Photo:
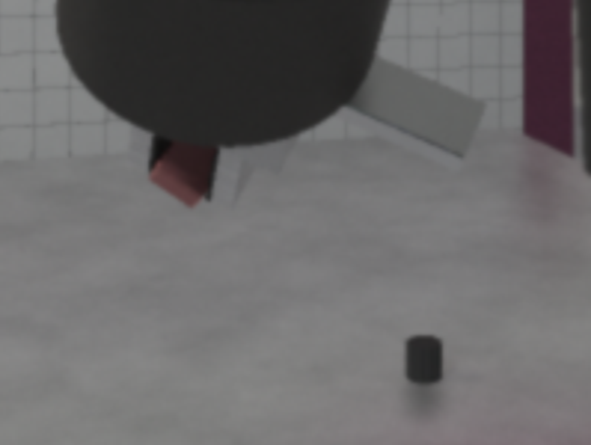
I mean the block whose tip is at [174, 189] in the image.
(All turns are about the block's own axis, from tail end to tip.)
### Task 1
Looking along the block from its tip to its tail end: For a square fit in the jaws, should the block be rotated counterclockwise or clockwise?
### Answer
Counterclockwise
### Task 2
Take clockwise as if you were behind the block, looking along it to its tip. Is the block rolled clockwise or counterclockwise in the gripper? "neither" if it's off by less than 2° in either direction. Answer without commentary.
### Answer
Counterclockwise
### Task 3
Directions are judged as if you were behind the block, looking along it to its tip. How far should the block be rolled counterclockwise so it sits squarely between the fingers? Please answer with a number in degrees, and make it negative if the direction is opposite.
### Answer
-18.6
